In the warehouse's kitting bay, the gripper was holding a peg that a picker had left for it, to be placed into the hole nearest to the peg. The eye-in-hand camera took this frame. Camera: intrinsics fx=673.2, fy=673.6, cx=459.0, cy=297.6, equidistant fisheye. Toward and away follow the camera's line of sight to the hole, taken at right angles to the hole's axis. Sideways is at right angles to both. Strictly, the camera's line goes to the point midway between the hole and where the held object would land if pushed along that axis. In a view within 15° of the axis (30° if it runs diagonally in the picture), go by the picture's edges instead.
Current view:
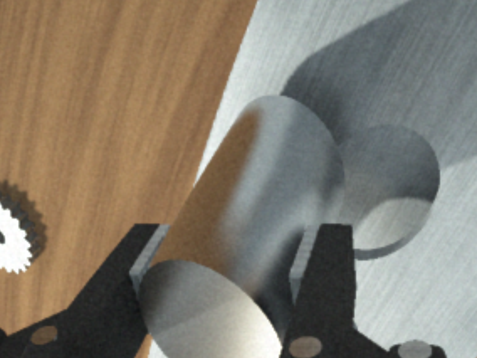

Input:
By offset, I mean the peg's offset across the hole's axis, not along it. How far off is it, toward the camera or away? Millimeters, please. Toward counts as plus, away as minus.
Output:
+2.6 mm
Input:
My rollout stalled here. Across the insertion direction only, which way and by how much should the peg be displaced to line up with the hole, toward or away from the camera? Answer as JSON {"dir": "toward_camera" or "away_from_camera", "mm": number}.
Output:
{"dir": "away_from_camera", "mm": 2.6}
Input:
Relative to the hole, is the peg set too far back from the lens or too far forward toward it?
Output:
Too far forward toward the lens, 2.6 mm.
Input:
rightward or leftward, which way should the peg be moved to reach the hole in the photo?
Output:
rightward
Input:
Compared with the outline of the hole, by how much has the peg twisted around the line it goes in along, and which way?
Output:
Anticlockwise, 27°.
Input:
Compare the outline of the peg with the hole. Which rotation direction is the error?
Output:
Counterclockwise
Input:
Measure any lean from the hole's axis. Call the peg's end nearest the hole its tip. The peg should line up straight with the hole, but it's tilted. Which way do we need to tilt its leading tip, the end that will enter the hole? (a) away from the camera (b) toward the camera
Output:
a
